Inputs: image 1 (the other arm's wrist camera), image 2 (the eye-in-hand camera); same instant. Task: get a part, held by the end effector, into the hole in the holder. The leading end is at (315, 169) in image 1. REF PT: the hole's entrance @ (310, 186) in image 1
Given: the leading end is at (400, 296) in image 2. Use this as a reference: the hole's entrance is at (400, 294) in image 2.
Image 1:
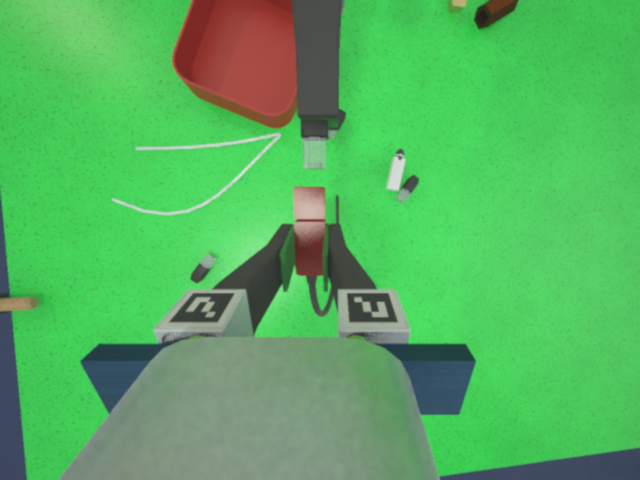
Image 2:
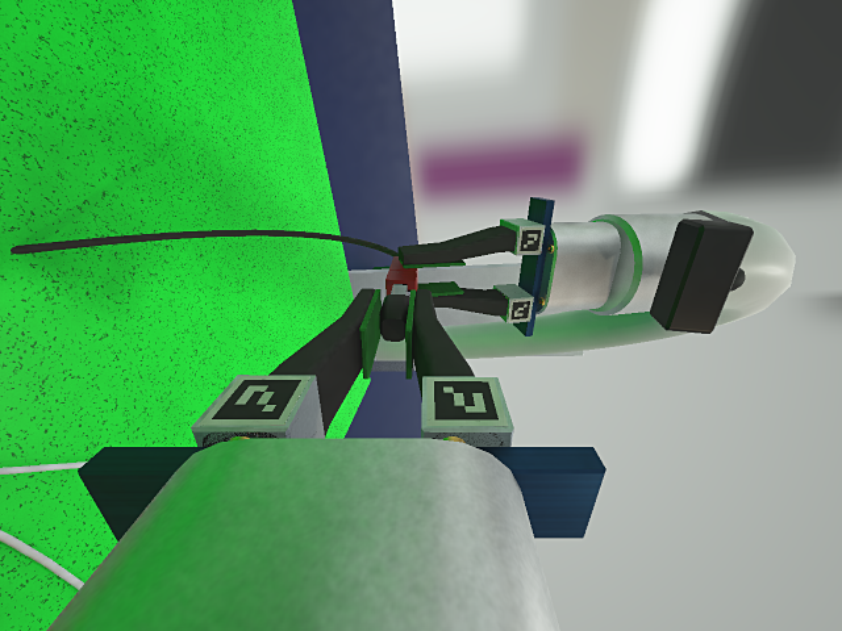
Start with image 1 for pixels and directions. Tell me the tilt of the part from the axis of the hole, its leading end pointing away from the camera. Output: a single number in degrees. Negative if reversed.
0.0
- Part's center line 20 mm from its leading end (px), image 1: (314, 128)
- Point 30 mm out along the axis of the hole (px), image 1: (309, 126)
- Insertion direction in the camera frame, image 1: [0.00, 0.98, 0.18]
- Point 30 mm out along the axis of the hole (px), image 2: (395, 320)
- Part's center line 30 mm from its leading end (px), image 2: (394, 323)
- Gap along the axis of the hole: 8.8 mm
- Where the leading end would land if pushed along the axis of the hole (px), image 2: (401, 289)
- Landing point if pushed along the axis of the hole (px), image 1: (315, 186)
